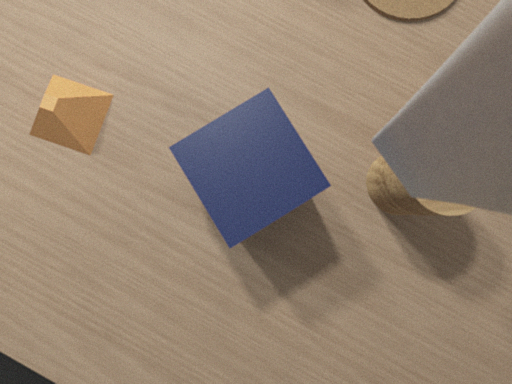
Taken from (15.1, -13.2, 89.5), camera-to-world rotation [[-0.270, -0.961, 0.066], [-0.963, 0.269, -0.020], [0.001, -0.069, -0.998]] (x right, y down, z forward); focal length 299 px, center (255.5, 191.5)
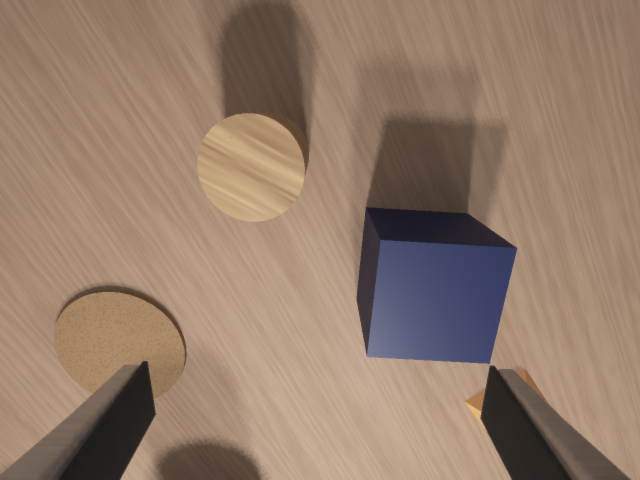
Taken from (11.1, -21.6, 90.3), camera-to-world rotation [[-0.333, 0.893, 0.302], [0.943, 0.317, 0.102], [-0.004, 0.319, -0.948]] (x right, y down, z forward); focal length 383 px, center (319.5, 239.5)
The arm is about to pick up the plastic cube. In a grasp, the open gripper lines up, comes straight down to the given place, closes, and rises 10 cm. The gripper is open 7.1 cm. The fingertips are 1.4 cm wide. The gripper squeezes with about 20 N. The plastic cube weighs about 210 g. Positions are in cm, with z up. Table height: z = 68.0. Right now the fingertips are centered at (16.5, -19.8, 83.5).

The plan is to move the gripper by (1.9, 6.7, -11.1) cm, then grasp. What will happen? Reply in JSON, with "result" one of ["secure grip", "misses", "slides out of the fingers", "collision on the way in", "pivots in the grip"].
{"result": "secure grip"}
